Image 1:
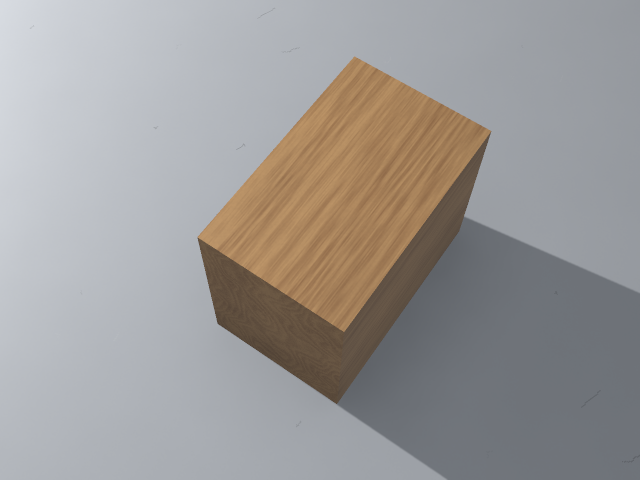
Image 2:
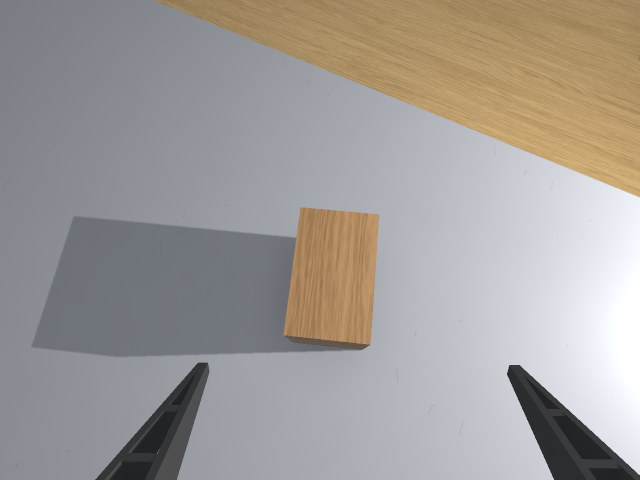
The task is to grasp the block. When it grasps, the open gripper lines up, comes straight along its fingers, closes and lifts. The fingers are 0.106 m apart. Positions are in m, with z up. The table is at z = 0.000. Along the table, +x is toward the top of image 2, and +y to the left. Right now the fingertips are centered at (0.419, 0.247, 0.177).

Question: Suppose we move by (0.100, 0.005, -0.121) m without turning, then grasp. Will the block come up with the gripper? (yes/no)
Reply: yes

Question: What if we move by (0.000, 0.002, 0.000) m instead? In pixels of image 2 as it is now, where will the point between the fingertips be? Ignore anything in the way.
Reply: (350, 368)

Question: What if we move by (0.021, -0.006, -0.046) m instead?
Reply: (362, 323)
